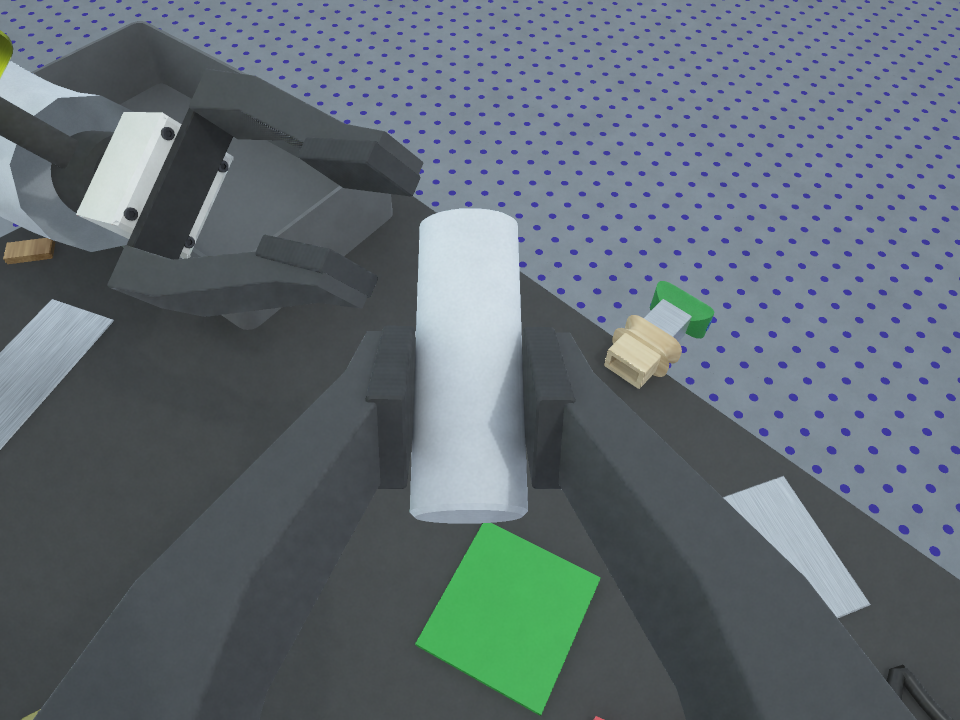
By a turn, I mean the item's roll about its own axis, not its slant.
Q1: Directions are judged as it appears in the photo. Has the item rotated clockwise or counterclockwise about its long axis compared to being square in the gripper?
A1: counterclockwise
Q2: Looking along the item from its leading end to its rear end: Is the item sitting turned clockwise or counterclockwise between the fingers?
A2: clockwise
